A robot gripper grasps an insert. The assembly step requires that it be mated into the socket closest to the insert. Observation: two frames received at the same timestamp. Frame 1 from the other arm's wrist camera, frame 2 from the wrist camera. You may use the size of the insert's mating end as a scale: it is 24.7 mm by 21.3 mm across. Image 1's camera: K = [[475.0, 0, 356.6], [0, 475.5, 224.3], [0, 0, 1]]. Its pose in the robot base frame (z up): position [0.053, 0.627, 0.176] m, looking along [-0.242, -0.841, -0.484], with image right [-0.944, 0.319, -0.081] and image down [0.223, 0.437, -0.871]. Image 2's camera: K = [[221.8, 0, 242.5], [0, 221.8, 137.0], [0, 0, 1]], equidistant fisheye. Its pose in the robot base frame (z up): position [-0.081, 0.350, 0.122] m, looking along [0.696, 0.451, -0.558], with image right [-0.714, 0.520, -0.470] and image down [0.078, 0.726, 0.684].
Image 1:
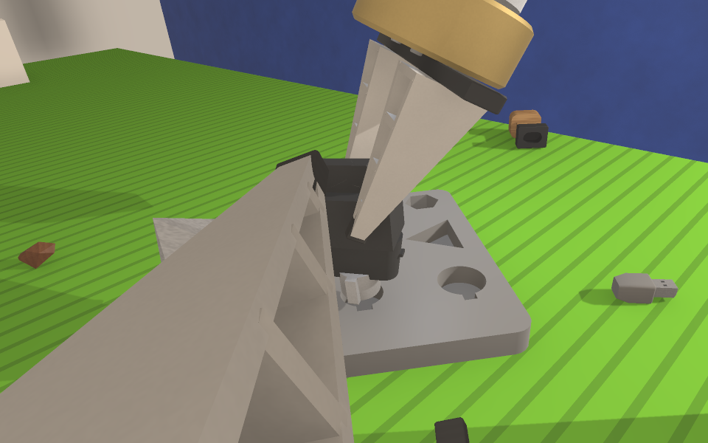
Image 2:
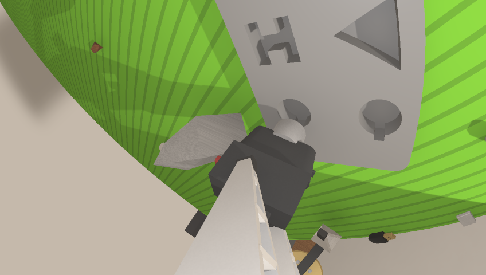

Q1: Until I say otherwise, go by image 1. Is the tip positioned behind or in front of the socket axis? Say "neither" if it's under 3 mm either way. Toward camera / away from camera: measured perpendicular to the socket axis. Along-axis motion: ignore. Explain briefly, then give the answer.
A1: Image 1: tip at [361, 288], socket at [361, 292]
Image 2: tip at [291, 130], socket at [293, 113]
Let g be the gap along the axis, d the offset away from image 1's camera, and s the offset to the right in image 1
s ≈ -0.1 mm
In image 1 it looks 2.1 mm out along the axis: 0.8 g + 0.6 d = 2.1
In image 2 it looks 10.5 mm out along the axis: 0.69 g - 0.62 d - 0.37 s = 10.5
Solving: g = 8.3 mm, d = -7.6 mm
Final answer: In front

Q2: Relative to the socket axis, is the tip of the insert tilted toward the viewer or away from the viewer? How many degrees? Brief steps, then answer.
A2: If it were straight, the insert would be seen about 53° from end-on
It's seen about 53° from end-on
Its tail end leans 53 - 53 = 0°
Final answer: 0 degrees

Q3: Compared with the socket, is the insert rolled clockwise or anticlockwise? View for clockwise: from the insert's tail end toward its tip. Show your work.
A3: Across its tip, its midline runs from [343, 287] to [379, 290]
Matched to the socket, that would run from [342, 291] to [379, 285]
So it's rolled about 23° clockwise
Final answer: Clockwise

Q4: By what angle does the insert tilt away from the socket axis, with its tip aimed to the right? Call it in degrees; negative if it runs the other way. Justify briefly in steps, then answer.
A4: Tip at [361, 288]
50 mm back along its center line: [349, 206]
If it were straight, that would be at [353, 205]
The difference has a component of 3.5 px to the left
At about 2.06 px/mm, that's 3.5 / 2.06 = 1.7 mm
Its tail end leans asin(1.7 / 50) = 2° that way, so its tip points to the right
Final answer: 2

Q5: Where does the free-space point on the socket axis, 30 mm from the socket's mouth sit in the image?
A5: [357, 247]

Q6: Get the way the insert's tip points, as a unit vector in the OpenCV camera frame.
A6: [0.11, 0.87, 0.48]

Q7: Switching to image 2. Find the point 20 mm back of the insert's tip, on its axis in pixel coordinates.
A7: [279, 151]

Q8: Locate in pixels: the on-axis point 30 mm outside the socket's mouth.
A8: [277, 145]

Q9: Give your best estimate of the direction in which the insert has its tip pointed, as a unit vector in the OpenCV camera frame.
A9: [0.50, -0.68, 0.54]

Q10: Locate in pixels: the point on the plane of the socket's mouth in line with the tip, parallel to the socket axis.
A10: [295, 122]

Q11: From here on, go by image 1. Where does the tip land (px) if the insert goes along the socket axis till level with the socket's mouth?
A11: [362, 300]

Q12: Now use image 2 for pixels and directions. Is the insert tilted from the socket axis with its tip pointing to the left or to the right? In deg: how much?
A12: 2 degrees right
